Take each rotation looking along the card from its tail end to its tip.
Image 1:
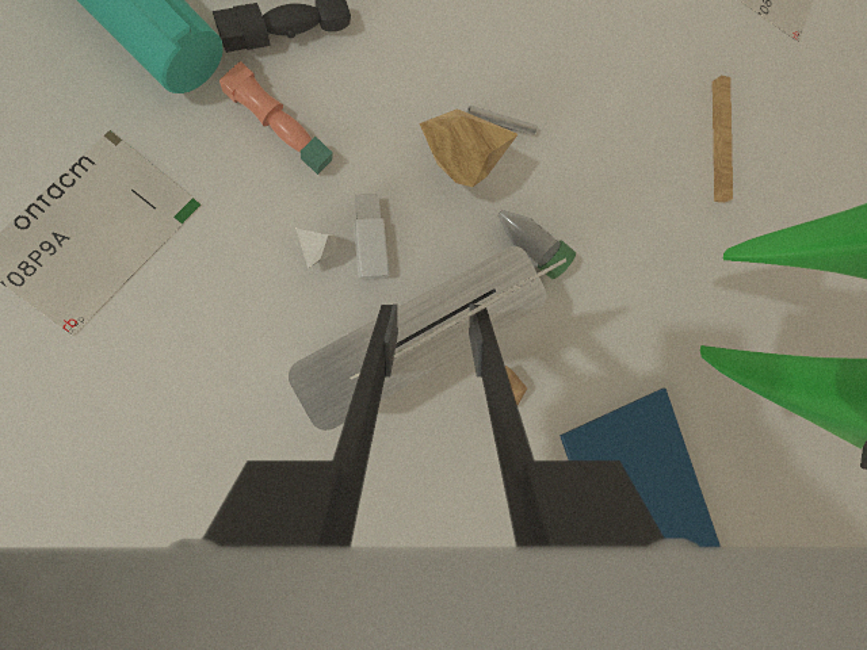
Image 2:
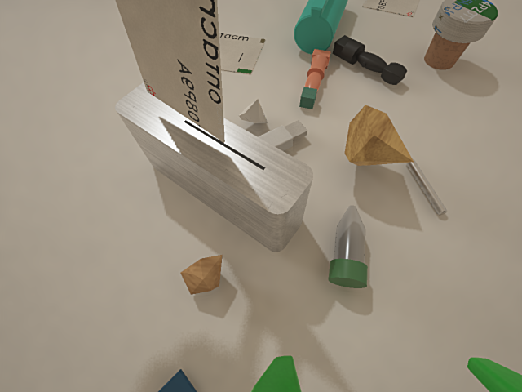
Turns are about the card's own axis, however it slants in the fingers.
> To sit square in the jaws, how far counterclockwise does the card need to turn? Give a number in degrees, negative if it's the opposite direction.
-31
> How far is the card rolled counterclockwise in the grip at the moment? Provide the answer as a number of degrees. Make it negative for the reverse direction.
31
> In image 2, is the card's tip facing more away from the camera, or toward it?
away
